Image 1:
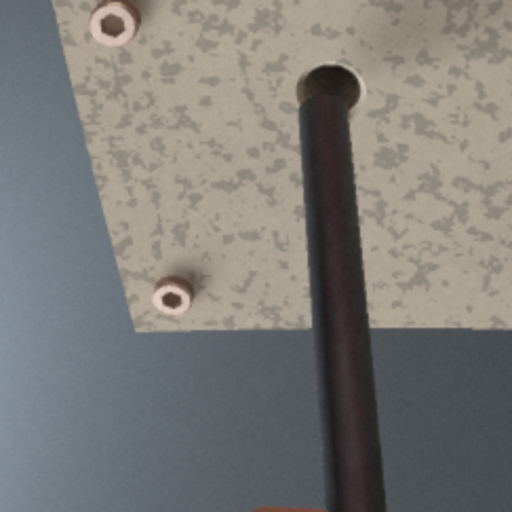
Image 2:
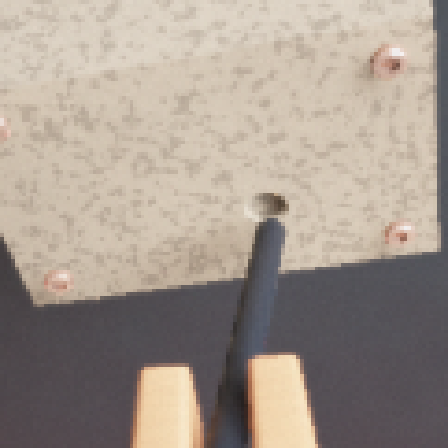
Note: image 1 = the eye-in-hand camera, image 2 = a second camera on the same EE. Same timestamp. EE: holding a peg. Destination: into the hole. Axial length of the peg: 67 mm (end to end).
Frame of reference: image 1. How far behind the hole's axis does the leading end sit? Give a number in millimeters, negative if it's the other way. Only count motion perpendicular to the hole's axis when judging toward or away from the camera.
-0.3
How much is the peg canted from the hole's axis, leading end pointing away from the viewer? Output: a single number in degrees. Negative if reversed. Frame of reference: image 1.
-19
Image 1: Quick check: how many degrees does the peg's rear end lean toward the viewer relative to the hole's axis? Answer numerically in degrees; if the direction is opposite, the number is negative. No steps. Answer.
-19
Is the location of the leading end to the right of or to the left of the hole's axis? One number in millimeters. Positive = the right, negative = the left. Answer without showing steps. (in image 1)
-0.4
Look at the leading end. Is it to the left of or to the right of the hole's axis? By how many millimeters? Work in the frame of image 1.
left, 0.4 mm
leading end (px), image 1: (322, 110)
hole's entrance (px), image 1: (331, 92)
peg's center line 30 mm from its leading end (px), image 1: (349, 431)
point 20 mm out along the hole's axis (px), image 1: (312, 216)
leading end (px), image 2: (271, 231)
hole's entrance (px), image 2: (266, 208)
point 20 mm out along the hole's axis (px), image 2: (275, 317)
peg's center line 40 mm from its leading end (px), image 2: (236, 397)
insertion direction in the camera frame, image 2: [0.00, -0.80, 0.60]
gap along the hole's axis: 4.3 mm
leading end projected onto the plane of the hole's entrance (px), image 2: (269, 209)
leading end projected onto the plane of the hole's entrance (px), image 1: (326, 88)
